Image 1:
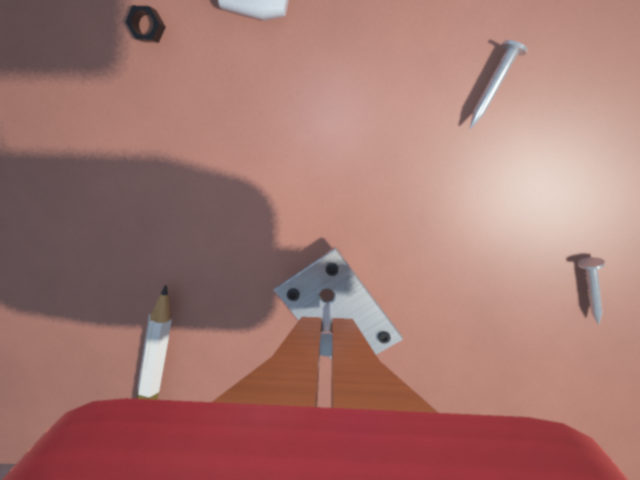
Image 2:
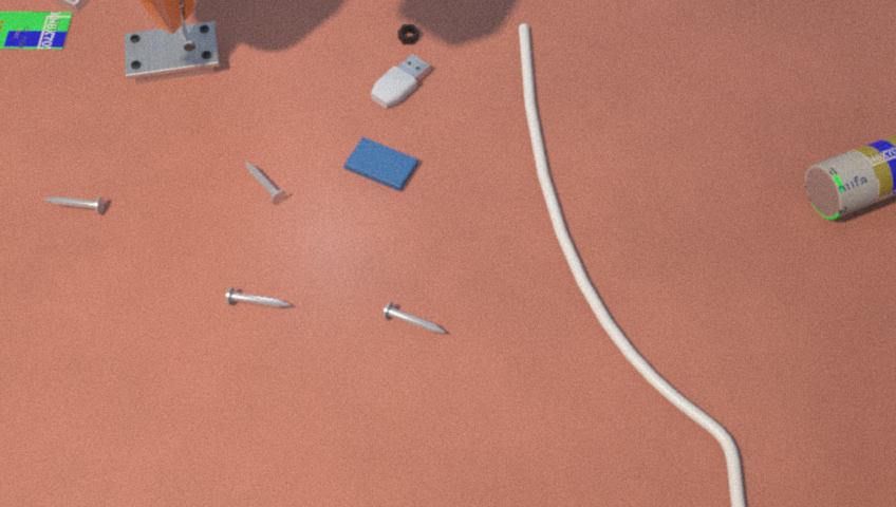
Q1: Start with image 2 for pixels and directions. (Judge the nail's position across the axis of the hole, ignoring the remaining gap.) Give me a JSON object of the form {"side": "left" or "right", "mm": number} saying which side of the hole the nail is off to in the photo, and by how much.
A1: {"side": "left", "mm": 0.7}
